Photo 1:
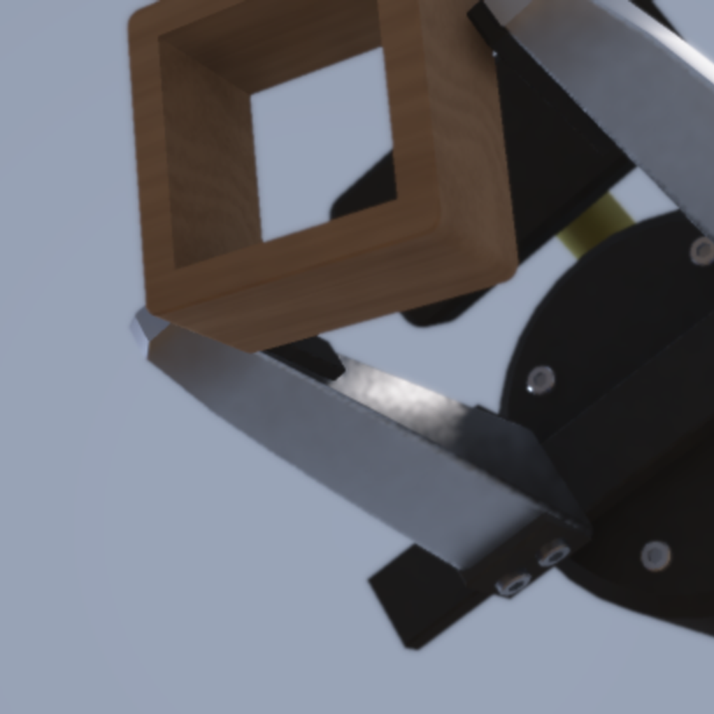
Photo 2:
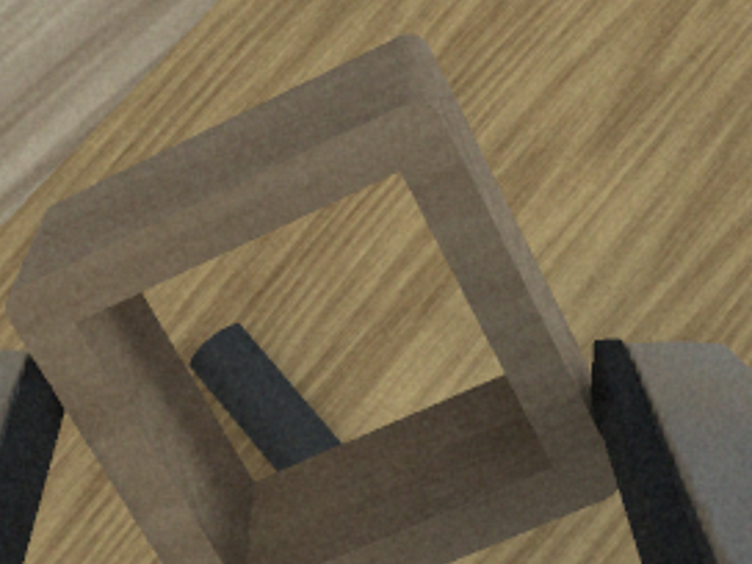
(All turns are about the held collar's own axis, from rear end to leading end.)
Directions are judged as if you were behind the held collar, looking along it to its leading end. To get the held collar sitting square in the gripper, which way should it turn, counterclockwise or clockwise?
clockwise
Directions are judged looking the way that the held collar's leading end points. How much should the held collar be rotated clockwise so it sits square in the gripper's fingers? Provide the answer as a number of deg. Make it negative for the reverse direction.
26
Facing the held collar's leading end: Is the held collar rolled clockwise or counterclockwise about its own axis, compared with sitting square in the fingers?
clockwise
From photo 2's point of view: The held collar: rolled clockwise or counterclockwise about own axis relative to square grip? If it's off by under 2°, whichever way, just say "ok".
counterclockwise
